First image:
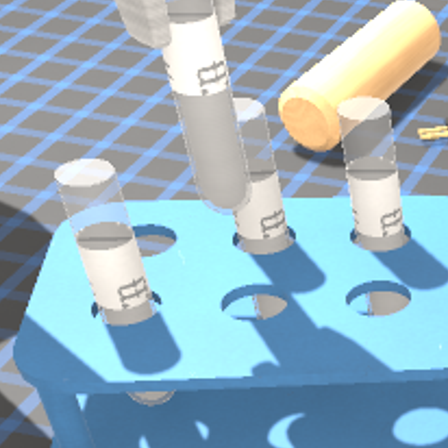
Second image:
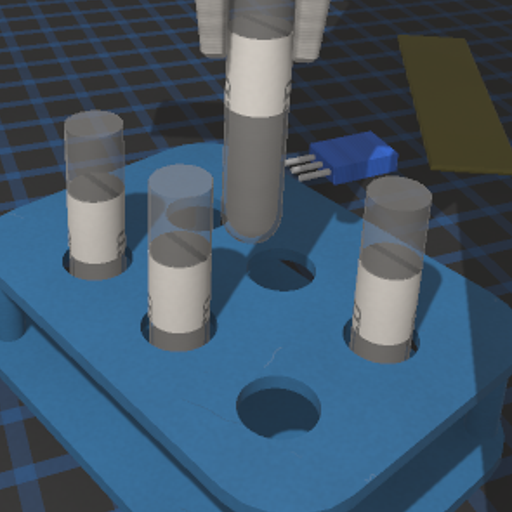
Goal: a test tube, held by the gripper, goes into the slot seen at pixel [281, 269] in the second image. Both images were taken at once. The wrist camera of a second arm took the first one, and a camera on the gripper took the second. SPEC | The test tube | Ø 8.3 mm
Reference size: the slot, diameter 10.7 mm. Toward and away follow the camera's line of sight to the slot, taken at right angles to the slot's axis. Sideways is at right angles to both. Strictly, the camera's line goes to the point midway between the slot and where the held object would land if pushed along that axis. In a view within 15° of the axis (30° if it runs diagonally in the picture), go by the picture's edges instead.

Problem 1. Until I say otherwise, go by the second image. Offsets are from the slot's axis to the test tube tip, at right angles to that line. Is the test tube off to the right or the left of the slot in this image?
The left
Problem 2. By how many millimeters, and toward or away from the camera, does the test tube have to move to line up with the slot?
9 mm away from the camera.
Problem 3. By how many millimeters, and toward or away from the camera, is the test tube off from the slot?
9 mm toward the camera.
